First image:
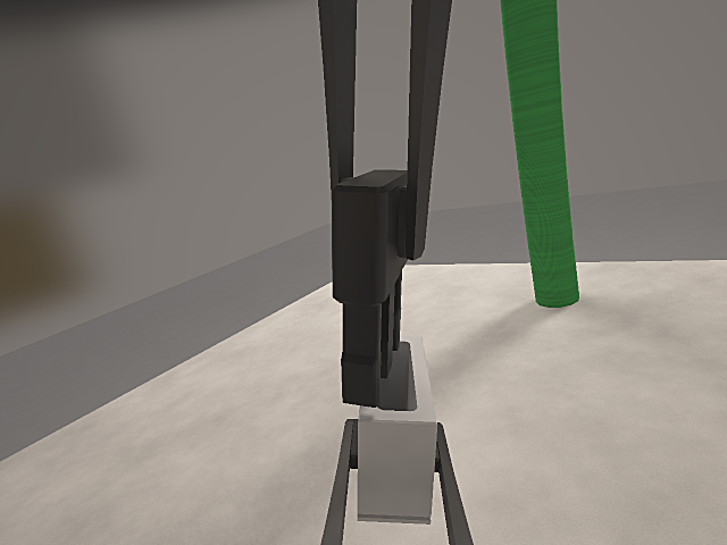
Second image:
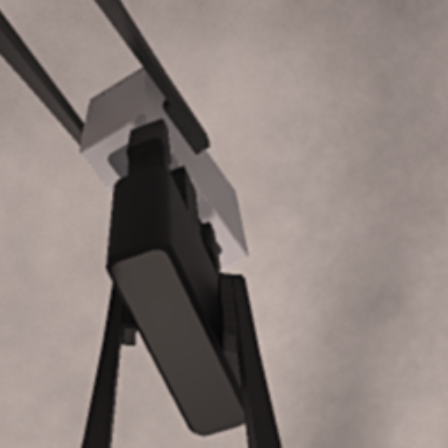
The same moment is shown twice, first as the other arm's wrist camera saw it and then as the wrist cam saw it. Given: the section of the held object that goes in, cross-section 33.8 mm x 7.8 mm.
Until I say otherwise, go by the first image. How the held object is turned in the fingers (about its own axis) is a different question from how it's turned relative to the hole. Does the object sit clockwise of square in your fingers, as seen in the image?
No
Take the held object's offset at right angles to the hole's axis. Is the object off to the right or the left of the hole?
It's off to the left.
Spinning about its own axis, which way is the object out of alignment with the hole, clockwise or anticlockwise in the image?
It's out clockwise.
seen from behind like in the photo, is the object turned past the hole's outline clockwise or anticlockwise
clockwise
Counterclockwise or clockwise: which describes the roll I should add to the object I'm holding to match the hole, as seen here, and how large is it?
Counterclockwise, 11°.
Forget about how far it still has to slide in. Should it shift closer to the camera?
No
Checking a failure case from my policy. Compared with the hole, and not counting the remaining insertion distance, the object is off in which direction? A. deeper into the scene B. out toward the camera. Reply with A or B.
B
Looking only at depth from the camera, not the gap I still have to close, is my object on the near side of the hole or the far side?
It's on the near side.
